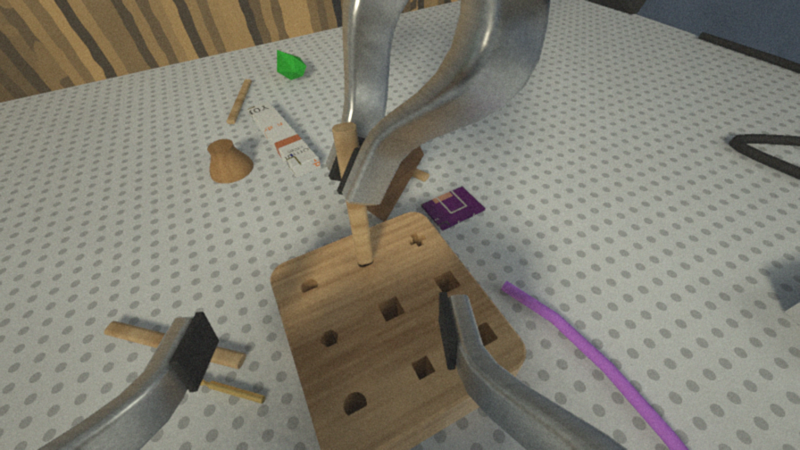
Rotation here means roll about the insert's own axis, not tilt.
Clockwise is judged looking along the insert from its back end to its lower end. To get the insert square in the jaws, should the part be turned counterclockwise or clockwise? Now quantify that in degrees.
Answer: Counterclockwise, 12°

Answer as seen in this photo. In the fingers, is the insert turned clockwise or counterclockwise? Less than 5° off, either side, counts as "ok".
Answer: Clockwise
